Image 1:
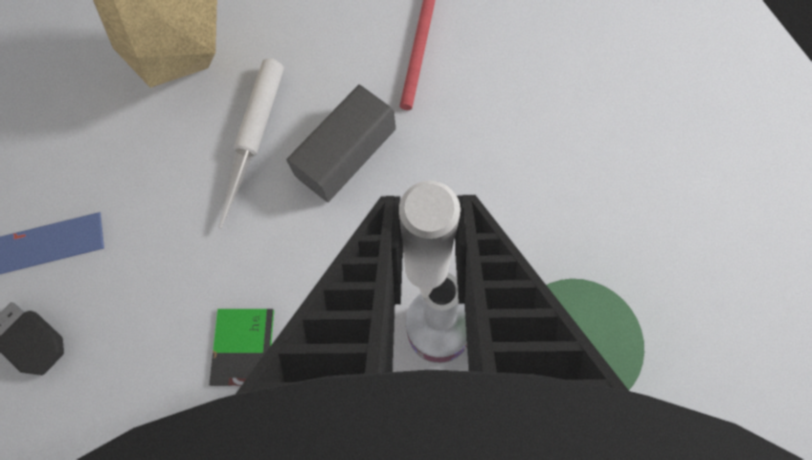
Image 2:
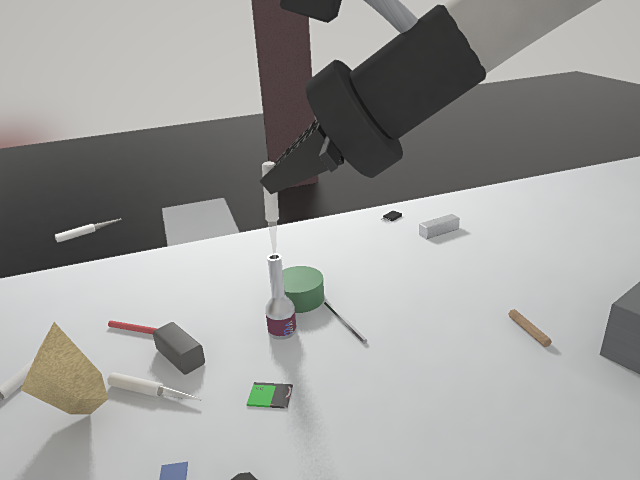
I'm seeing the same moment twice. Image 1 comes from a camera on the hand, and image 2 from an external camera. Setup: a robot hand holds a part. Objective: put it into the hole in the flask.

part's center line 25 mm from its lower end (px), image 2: (273, 233)
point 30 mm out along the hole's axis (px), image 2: (270, 225)
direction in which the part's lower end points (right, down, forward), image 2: [0.02, 0.89, 0.45]
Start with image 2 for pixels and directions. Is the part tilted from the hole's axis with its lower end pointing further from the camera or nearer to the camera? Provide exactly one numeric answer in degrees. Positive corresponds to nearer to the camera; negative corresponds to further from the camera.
1
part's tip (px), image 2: (274, 259)
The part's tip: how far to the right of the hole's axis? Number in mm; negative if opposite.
0.3
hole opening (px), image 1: (441, 290)
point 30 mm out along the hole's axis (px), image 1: (443, 265)
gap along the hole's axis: 0.2 mm
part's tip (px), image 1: (425, 295)
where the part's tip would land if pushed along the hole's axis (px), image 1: (425, 295)
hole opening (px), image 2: (274, 257)
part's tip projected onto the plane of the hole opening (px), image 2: (274, 260)
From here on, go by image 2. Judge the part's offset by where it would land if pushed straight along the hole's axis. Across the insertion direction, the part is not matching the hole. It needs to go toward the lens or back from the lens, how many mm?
Back from the lens, 5.3 mm.
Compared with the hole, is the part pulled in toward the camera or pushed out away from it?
Pulled in
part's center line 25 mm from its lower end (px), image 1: (426, 278)
